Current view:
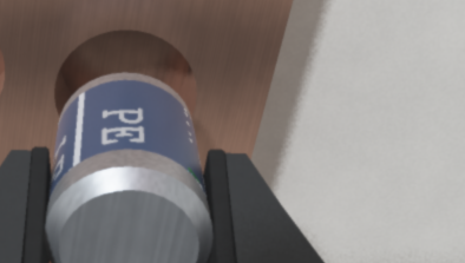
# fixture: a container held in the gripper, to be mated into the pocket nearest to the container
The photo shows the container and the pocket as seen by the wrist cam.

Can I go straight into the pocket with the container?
Yes. It's lined up and straight, so push it straight in.
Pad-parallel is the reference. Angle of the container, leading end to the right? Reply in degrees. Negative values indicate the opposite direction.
0
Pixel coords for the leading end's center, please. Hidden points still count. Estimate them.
(125, 127)
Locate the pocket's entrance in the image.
(125, 95)
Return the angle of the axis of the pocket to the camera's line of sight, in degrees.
28°
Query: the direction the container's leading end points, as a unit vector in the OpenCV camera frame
[0.01, -0.39, 0.92]
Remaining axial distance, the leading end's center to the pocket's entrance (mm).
11.4 mm
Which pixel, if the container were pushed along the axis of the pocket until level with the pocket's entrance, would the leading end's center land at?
(124, 94)
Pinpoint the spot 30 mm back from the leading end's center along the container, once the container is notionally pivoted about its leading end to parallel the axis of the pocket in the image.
(128, 245)
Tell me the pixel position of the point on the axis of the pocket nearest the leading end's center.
(126, 127)
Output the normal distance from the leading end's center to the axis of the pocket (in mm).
0.2 mm
